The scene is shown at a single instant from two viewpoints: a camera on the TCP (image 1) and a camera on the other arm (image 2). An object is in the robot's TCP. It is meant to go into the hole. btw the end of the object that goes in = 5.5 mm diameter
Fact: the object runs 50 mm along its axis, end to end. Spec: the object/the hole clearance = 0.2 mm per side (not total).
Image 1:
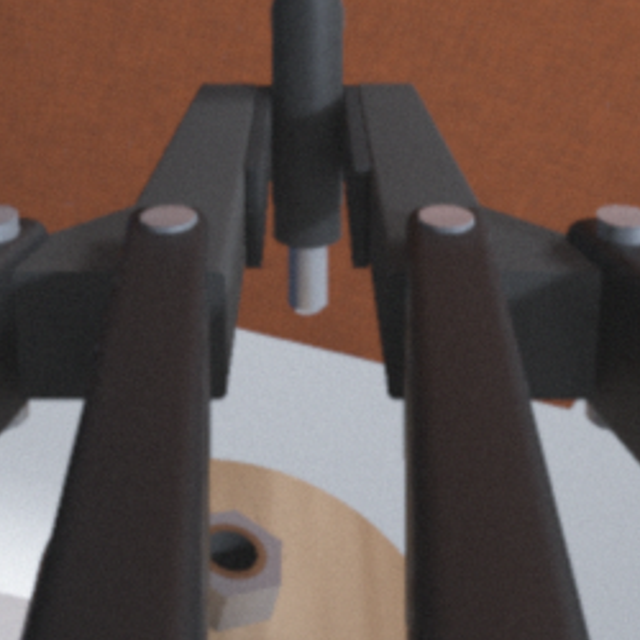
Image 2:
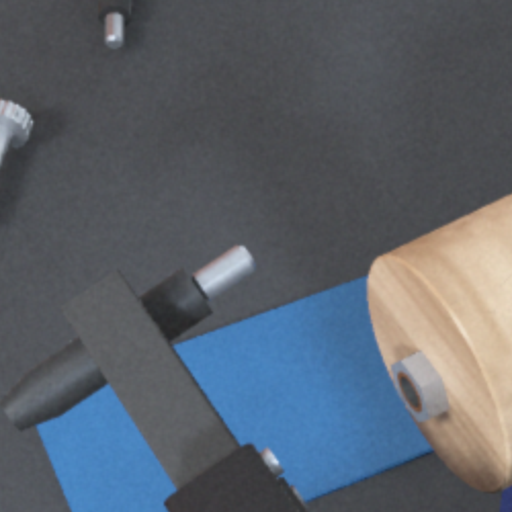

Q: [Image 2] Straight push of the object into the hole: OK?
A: Not yet. Tilt the object's tail end 8 degrees up in the image and 12 degrees towards the camera, pivoting on its tip. Move the object 33.4 mm down in the image and 14.1 mm towards the camera. Then push it straight in.
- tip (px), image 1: [307, 306]
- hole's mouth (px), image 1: [231, 550]
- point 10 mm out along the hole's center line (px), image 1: [254, 469]
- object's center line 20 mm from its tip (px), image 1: [307, 172]
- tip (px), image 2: [249, 255]
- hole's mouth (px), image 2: [409, 392]
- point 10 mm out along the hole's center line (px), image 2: [359, 417]
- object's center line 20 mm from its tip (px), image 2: [154, 319]
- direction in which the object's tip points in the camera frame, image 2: [0.82, -0.56, 0.11]
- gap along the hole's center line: 11.0 mm
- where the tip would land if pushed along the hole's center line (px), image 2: [303, 230]
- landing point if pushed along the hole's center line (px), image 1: [287, 376]
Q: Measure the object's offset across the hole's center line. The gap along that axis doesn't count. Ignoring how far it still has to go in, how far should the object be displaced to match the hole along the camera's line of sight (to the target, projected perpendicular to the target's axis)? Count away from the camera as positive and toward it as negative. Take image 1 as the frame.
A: -36.3 mm
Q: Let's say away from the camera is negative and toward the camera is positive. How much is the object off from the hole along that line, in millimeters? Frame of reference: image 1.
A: -36.3 mm
